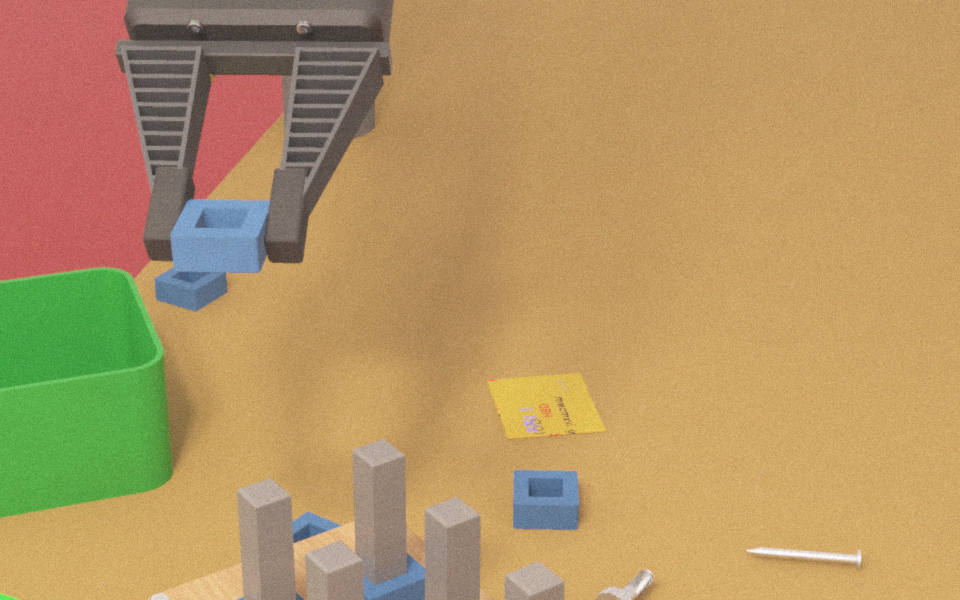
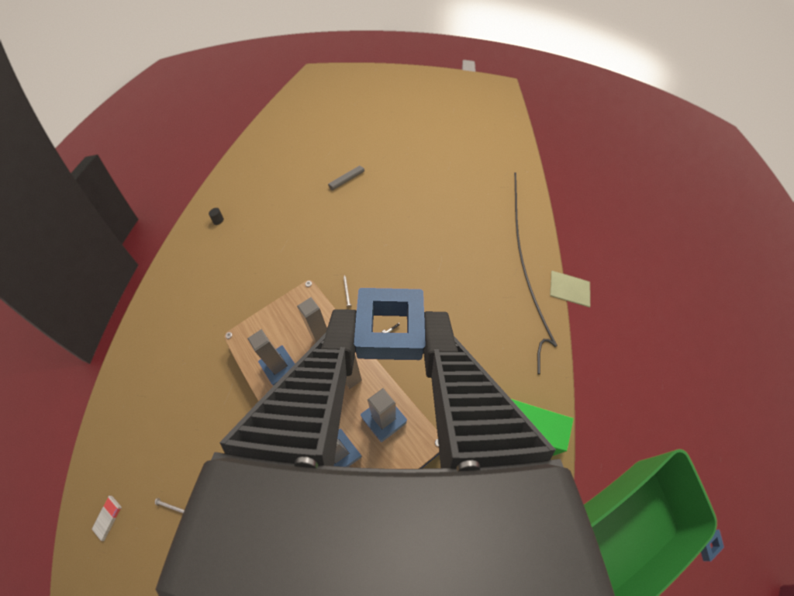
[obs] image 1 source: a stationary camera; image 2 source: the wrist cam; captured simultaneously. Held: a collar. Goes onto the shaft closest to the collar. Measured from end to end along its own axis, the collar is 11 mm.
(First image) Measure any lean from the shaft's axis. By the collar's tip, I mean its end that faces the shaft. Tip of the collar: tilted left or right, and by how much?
Right by 2°

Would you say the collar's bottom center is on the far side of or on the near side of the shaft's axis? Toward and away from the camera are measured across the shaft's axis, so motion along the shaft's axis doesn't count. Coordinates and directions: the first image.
Near side

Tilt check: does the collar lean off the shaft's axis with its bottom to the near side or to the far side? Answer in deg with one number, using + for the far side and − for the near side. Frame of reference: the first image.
1

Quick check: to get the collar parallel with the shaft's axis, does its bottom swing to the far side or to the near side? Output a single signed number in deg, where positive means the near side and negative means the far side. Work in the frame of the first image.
1

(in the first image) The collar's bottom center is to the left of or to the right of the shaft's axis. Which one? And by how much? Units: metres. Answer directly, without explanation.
Left, 0.0074 m

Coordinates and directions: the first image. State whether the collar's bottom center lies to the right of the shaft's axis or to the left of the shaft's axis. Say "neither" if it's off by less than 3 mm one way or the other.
Left

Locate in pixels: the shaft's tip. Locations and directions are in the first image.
(263, 490)

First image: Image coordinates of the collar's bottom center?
(225, 253)

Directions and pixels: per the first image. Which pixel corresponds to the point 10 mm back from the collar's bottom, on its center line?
(222, 222)

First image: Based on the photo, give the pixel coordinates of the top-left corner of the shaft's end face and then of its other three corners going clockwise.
(241, 488), (270, 478), (286, 492), (257, 502)

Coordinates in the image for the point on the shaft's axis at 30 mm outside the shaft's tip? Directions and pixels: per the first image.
(259, 407)

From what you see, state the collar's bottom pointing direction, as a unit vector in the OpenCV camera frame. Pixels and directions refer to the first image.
[0.02, 0.88, 0.47]

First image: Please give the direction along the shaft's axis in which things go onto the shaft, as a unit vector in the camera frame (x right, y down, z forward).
[0.00, 0.89, 0.45]

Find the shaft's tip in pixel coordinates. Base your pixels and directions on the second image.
(381, 400)

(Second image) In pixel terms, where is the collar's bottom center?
(389, 330)

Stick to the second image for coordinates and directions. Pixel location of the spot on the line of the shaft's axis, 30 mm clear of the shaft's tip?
(379, 386)

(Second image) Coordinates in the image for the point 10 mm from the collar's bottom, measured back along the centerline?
(390, 318)

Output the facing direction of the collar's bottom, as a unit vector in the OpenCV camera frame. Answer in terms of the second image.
[-0.03, 0.55, 0.84]

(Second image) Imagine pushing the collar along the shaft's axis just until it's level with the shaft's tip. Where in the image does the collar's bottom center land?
(391, 392)

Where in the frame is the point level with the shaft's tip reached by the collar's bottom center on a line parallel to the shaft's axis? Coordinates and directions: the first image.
(240, 499)

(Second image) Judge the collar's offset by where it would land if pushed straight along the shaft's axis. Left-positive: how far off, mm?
-6.9 mm

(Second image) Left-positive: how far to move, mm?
6.9 mm
